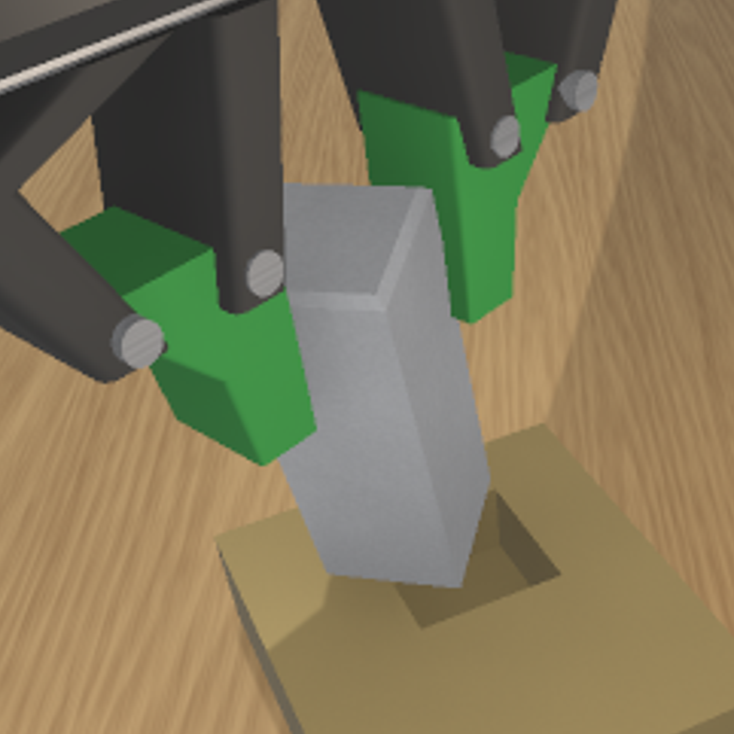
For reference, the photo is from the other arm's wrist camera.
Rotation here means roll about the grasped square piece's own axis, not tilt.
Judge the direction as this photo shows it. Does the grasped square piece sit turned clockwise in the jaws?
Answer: No
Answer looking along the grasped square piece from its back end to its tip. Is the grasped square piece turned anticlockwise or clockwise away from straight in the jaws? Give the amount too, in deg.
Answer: Anticlockwise, 27°
